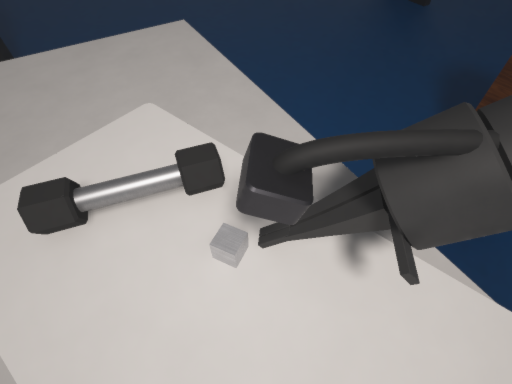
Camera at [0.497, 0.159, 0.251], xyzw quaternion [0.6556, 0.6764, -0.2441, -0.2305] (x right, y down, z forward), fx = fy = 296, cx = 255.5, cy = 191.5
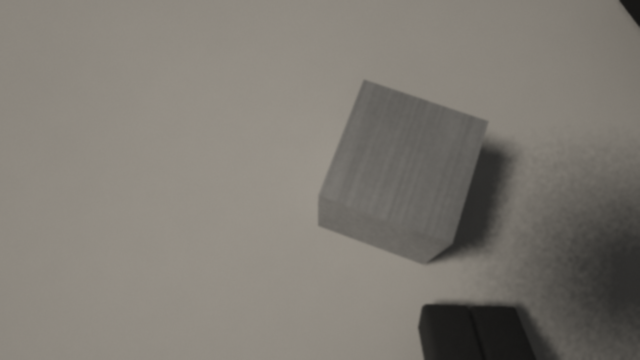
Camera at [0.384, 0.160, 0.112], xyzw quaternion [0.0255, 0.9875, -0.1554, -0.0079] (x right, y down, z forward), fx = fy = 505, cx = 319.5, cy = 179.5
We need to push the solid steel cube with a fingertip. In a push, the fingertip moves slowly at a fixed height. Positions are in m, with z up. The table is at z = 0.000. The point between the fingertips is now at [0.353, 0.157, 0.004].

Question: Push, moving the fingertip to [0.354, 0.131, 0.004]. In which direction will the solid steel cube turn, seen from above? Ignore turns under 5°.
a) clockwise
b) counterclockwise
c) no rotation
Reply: b
